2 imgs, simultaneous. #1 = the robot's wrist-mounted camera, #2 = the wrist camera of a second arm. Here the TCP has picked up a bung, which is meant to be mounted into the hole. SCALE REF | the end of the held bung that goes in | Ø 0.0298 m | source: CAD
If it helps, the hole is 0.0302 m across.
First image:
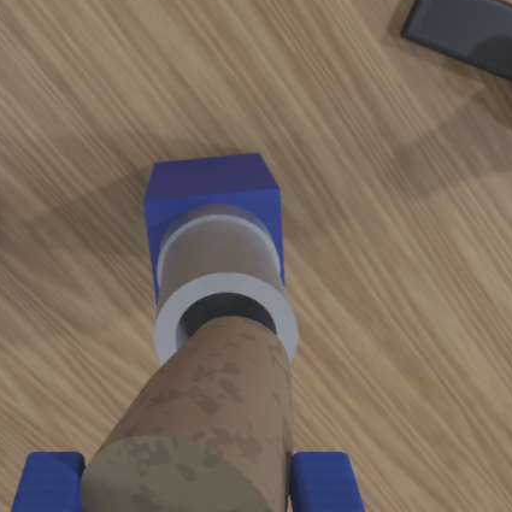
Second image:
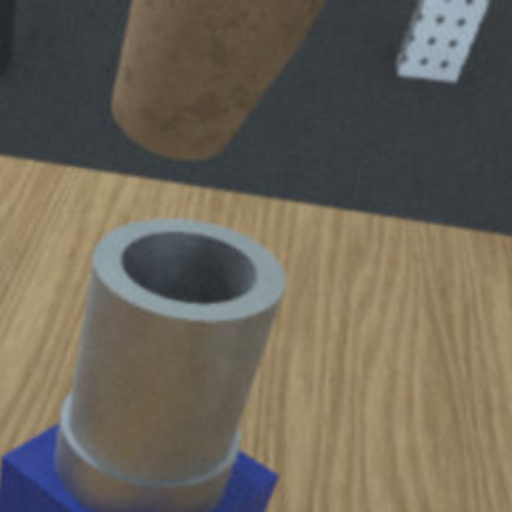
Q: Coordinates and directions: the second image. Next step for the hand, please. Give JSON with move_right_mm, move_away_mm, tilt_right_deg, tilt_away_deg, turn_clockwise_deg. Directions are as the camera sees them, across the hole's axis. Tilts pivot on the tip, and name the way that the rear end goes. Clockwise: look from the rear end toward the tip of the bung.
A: {"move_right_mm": 9.9, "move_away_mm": 11.9, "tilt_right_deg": -12, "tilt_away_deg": 11, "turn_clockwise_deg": 0}
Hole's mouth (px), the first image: [225, 338]
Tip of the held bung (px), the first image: [237, 363]
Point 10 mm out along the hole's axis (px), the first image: [228, 357]
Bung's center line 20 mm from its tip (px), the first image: [216, 419]
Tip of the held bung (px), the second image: [171, 117]
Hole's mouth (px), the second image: [188, 266]
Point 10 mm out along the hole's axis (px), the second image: [198, 225]
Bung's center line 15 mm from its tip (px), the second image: [203, 43]
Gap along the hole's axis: 0.0366 m
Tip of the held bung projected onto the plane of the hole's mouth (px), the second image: [137, 286]
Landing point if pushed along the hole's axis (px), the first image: [227, 290]

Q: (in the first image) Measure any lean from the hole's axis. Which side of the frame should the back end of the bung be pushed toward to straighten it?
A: Right

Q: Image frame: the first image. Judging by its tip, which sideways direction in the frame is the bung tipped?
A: Right
